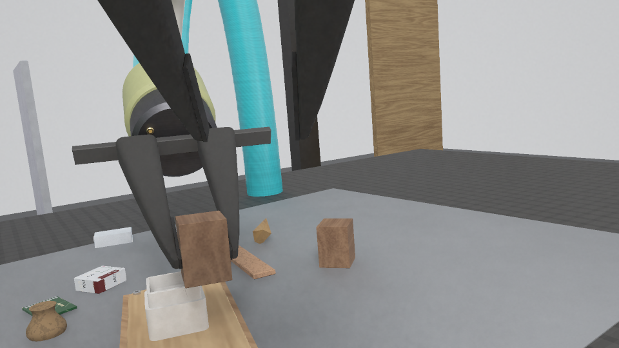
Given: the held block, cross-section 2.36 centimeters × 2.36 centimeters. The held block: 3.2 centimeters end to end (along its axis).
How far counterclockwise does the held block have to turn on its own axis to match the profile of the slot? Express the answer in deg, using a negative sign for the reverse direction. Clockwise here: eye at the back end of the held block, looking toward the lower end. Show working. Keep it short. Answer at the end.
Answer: Across its lower end, its midline runs from x=183, y=281 to x=228, y=273
Matched to the slot, that would run from x=183, y=281 to x=228, y=273
So it's rolled about 0°
Answer: 0
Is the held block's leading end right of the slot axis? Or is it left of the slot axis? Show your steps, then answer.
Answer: Lower end at x=206, y=277, slot at x=172, y=280
Gap along the axis ≈ 8.0 mm
Pushed straight in, it lands at x=207, y=292
Its miss has a component of 33.9 px right
Scale that way ≈ 1.88 px/mm
Offset = 33.9 / 1.88 = 18.0 mm
Answer: Right
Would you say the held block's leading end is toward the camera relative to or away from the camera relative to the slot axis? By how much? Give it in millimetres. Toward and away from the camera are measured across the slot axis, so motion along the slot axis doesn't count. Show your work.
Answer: Lower end at x=206, y=277, slot at x=172, y=280
Gap along the axis ≈ 8.0 mm
Pushed straight in, it lands at x=207, y=292
Its miss has a component of 17.2 px toward the camera
Scale that way ≈ 0.63 px/mm
Offset = 17.2 / 0.63 = 27.3 mm
Answer: Toward, 27.3 mm
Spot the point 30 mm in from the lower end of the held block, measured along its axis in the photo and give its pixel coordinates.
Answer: x=200, y=221
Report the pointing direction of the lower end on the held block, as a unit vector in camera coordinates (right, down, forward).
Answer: [0.07, 0.99, 0.13]
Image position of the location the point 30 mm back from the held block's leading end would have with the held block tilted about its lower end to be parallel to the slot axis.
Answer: x=199, y=222
